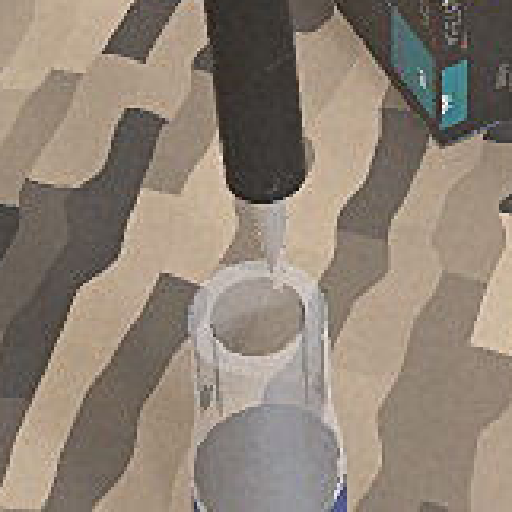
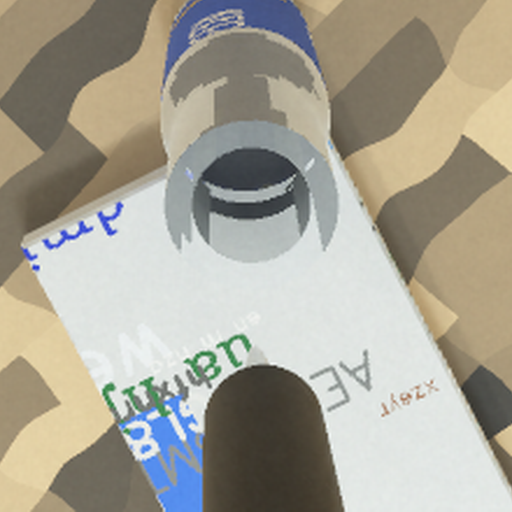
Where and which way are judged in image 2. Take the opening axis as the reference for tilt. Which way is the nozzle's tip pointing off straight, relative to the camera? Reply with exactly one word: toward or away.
away
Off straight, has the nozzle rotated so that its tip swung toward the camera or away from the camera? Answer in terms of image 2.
Away from the camera
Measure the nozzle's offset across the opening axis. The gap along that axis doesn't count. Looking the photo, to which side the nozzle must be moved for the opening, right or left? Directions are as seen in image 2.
Right
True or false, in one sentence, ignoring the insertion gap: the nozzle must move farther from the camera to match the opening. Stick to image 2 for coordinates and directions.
False, it must not move farther from the camera.
